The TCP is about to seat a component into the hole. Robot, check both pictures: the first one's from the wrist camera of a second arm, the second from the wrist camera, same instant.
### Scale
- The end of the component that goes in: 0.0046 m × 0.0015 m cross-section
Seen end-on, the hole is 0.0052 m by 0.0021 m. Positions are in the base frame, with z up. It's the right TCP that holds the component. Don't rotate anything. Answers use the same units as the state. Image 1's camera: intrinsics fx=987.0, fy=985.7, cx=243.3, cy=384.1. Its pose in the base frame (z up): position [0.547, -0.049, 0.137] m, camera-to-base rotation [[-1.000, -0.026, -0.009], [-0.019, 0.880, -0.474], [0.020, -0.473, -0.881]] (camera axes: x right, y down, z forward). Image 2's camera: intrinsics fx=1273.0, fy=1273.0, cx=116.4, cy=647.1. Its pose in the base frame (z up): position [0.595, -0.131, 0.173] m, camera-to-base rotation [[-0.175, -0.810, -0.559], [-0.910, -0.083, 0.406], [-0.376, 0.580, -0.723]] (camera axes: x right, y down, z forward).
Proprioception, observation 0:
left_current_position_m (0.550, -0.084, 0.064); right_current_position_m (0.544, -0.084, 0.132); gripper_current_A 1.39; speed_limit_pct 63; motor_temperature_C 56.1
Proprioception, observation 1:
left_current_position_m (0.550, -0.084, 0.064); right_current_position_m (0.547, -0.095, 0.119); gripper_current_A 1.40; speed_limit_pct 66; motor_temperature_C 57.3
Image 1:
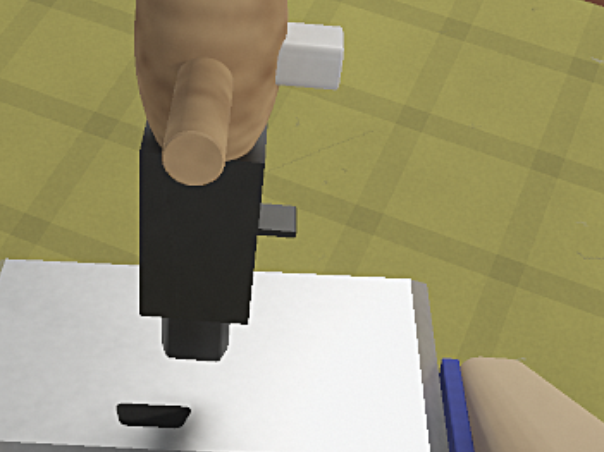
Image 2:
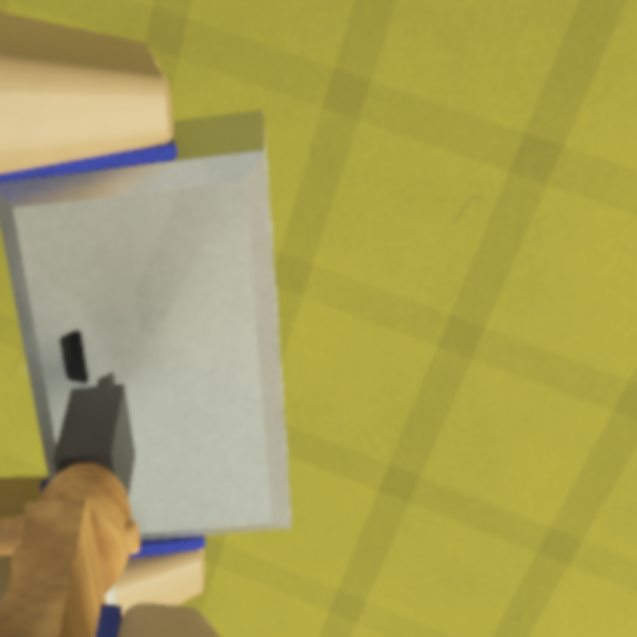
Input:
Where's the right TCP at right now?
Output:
(0.547, -0.095, 0.119)
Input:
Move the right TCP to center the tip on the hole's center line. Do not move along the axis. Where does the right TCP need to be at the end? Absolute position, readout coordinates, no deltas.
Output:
(0.550, -0.092, 0.120)
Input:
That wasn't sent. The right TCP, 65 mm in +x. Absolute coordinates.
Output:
(0.612, -0.095, 0.119)
